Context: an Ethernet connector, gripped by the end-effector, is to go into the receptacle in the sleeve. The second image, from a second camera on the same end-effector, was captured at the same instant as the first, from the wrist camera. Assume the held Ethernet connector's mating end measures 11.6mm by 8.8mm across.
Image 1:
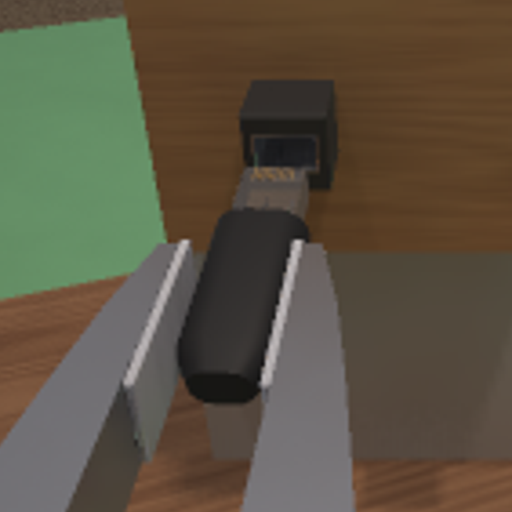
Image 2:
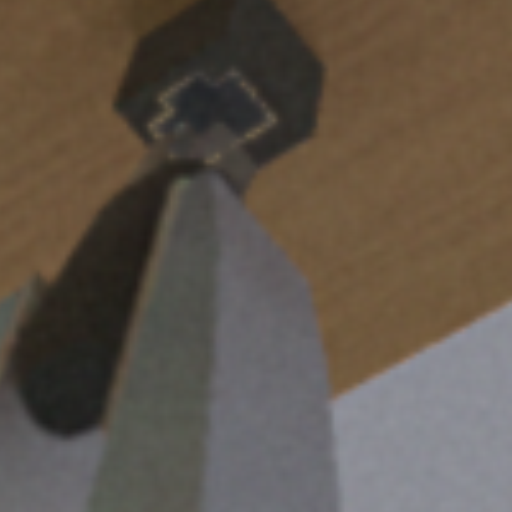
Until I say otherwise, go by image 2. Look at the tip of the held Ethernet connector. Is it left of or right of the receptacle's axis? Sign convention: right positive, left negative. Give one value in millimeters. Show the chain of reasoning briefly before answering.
Tip at [198, 171], receptacle at [212, 123]
Gap along the axis ≈ 11.1 mm
Pushed straight in, it lands at [212, 122]
Its miss has a component of 0.4 px right
Scale that way ≈ 8.69 px/mm
Offset = 0.4 / 8.69 = 0.0 mm
So: 0.0

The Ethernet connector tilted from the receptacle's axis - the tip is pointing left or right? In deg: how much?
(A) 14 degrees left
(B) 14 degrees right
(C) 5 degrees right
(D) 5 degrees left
C

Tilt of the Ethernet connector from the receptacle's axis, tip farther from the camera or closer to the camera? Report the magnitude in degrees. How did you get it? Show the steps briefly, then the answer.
If it were straight, the Ethernet connector would be seen about 31° from end-on
It's seen about 24° from end-on
Its back end leans 31 - 24 = 7° closer to the camera, so its tip points farther from the camera
So: 7 degrees farther
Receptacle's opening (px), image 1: [285, 154]
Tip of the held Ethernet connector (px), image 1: [277, 180]
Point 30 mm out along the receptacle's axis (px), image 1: [263, 231]
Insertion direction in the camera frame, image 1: [0.00, -0.57, 0.82]
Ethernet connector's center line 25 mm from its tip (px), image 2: [148, 261]
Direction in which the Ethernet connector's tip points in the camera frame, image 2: [0.05, -0.43, 0.90]
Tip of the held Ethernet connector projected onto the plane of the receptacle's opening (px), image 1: [285, 154]
